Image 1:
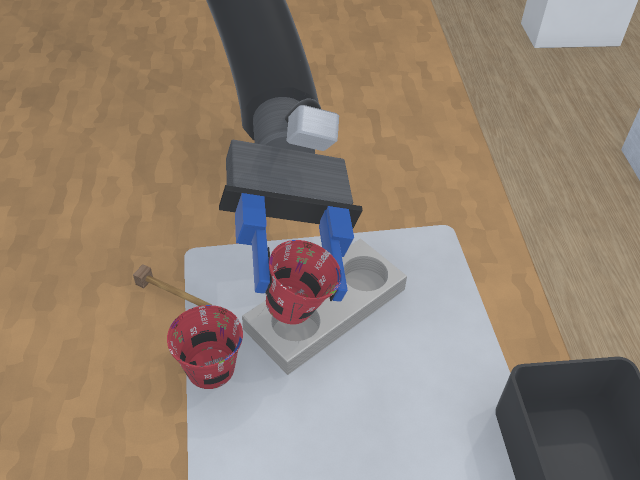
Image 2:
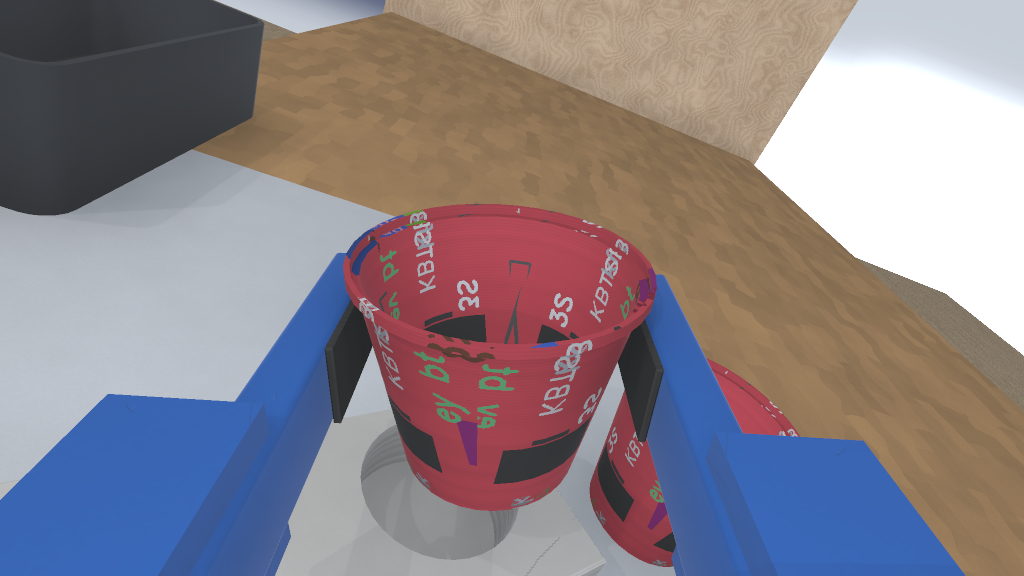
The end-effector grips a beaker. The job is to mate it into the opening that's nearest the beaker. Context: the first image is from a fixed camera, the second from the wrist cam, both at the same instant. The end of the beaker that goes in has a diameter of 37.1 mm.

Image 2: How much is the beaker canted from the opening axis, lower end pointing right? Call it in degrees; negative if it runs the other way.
16.6
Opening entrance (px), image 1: (295, 320)
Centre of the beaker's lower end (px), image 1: (288, 304)
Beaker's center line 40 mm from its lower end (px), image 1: (303, 272)
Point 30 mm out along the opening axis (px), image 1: (295, 297)
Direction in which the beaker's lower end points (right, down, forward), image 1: [-0.31, 0.65, 0.69]
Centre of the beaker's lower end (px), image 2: (490, 440)
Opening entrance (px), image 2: (443, 480)
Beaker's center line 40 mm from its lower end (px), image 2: (500, 283)
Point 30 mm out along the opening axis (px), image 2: (484, 393)
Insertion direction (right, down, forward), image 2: [-0.35, 0.80, 0.49]
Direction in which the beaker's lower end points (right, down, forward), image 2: [-0.07, 0.87, 0.49]
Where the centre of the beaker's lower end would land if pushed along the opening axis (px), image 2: (463, 492)
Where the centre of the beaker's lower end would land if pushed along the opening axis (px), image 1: (289, 319)

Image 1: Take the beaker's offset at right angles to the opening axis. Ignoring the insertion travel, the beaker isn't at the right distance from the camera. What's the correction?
Bring it closer to the camera.

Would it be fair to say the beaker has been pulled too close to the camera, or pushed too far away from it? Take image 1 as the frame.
pushed
